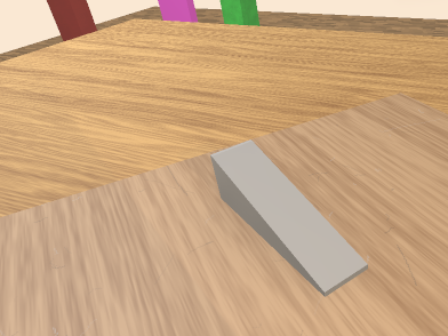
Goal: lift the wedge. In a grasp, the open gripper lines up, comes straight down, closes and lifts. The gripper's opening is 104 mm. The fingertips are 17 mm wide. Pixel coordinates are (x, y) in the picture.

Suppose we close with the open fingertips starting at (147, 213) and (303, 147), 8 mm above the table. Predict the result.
It's held firmly, and lifts cleanly.
